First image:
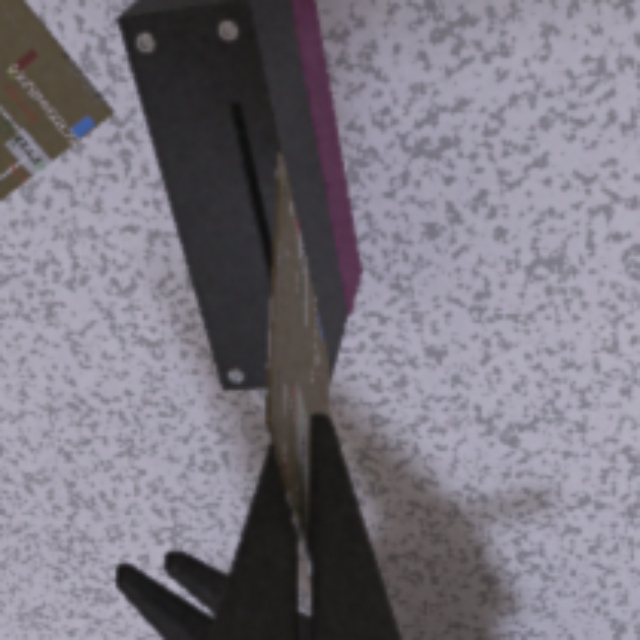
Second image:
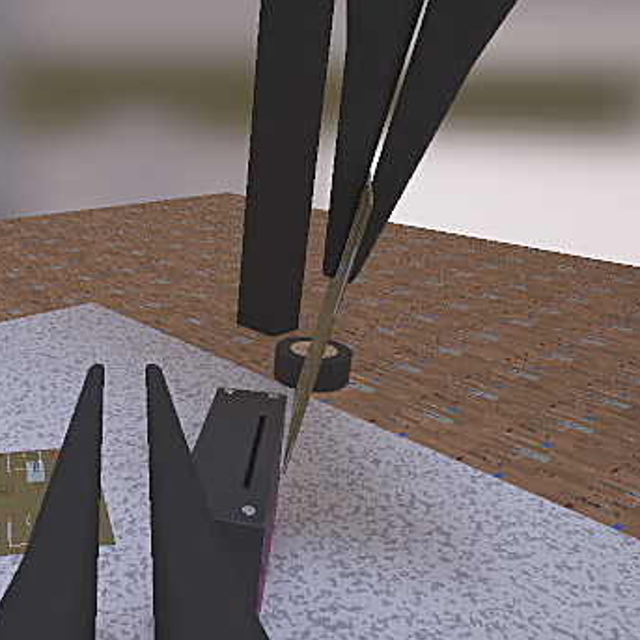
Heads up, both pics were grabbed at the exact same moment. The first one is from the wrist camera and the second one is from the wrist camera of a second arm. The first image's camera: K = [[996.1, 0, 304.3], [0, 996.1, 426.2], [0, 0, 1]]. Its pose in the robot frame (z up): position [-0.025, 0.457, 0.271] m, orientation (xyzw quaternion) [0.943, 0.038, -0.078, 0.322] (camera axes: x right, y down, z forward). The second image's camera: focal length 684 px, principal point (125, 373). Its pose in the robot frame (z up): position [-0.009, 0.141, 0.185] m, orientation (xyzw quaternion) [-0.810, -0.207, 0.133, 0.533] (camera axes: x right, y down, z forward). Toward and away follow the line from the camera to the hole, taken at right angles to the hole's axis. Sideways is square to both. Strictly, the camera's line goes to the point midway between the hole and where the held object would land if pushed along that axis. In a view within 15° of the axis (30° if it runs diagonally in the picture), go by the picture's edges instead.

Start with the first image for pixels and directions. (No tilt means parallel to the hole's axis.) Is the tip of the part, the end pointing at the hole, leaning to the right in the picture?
No
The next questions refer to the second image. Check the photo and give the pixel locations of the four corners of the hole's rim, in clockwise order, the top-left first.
(260, 413), (265, 414), (248, 486), (242, 485)
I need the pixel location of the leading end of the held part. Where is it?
(290, 428)
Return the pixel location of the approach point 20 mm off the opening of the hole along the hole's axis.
(259, 396)
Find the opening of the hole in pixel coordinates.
(255, 446)
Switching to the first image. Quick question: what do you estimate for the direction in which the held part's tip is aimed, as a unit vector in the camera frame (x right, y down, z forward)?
[0.00, -0.65, 0.76]
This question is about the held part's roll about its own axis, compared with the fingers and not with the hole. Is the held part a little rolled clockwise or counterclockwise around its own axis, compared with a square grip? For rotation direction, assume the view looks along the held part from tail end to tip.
Counterclockwise
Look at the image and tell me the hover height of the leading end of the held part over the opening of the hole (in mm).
11.8
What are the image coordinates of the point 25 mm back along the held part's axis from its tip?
(304, 326)
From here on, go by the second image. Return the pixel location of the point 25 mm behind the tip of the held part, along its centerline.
(310, 366)
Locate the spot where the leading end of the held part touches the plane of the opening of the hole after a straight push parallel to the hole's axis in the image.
(287, 459)
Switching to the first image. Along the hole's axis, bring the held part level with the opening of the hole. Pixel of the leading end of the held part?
(313, 238)
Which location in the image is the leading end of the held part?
(304, 262)
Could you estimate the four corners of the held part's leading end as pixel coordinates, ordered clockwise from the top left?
(278, 157), (283, 156), (327, 352), (323, 353)
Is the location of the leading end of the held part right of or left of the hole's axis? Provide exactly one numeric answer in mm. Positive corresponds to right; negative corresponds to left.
12.8
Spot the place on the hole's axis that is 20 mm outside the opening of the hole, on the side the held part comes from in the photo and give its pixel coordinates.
(242, 261)
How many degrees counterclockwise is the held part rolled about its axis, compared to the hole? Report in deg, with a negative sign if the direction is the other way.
0.0
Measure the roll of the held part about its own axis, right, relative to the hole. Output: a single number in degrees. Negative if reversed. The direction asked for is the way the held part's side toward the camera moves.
0.0
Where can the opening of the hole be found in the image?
(261, 221)
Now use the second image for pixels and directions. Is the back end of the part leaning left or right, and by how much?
Right, 9.0°
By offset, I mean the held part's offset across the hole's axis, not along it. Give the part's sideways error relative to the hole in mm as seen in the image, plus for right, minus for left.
+11.3 mm
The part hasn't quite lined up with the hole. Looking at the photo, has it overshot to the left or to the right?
It has overshot to the right.
